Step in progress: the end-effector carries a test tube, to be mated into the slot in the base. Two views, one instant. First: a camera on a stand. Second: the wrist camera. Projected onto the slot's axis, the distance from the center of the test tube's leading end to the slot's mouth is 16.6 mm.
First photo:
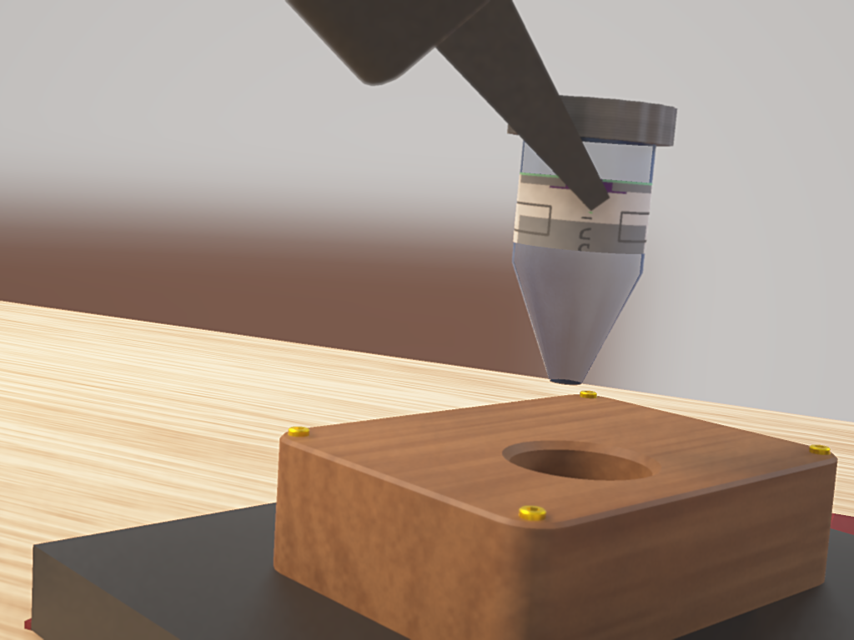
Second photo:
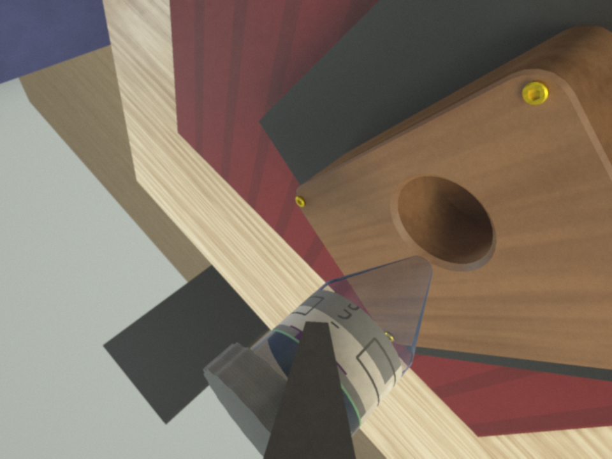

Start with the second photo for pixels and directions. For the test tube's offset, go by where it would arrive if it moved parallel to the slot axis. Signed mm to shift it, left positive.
4 mm
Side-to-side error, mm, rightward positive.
4 mm
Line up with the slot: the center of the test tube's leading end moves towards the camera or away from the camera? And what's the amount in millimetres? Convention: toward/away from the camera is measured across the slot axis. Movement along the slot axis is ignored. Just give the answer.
Away, 1 mm
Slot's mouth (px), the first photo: (581, 459)
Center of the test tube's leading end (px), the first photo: (565, 382)
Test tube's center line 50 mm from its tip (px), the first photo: (588, 147)
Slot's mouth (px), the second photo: (438, 224)
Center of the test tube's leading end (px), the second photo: (421, 266)
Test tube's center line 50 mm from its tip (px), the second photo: (289, 402)
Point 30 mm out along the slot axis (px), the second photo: (378, 286)
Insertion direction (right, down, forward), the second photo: [0.68, -0.54, 0.49]
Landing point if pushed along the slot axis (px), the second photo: (452, 232)
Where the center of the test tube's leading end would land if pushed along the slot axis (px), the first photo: (559, 457)
